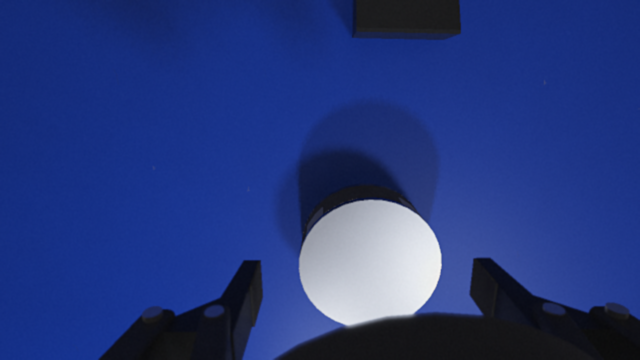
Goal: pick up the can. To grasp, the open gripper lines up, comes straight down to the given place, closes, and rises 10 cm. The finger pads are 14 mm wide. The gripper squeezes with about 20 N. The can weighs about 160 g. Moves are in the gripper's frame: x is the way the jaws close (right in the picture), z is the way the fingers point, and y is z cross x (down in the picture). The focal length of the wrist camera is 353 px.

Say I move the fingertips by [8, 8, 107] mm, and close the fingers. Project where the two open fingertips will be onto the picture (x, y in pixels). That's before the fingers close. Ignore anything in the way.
[303, 200] and [413, 199]

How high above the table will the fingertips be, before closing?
14 mm

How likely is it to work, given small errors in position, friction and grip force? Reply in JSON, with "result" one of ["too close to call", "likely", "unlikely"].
{"result": "unlikely"}

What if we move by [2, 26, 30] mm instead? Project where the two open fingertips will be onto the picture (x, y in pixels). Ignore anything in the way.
[282, 295] and [442, 293]

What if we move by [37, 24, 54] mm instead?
[356, 262] and [497, 261]

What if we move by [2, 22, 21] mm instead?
[279, 298] and [451, 297]

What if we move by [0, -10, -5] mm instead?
[257, 259] and [481, 257]
